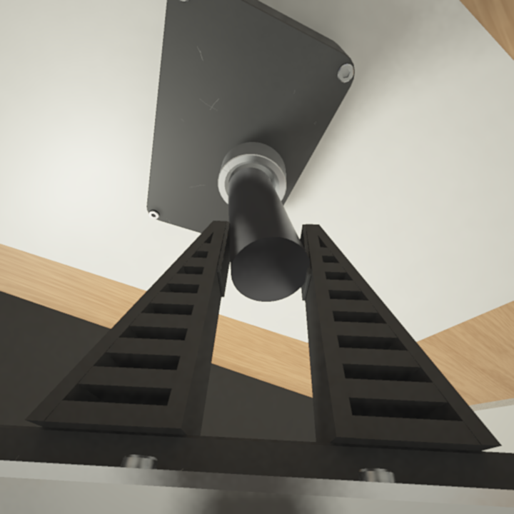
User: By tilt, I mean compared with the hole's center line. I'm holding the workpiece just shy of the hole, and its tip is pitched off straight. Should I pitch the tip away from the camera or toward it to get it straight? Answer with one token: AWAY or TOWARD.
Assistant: TOWARD
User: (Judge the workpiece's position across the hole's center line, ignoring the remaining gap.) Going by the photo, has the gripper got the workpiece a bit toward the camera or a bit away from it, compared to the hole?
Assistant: A bit toward the camera, 4 mm.
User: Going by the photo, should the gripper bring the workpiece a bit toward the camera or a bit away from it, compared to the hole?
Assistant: A bit away from the camera, 4 mm.
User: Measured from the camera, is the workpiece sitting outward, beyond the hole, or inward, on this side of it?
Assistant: Inward
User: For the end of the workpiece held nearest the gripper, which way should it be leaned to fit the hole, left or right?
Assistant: left
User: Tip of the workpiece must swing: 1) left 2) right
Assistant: 2
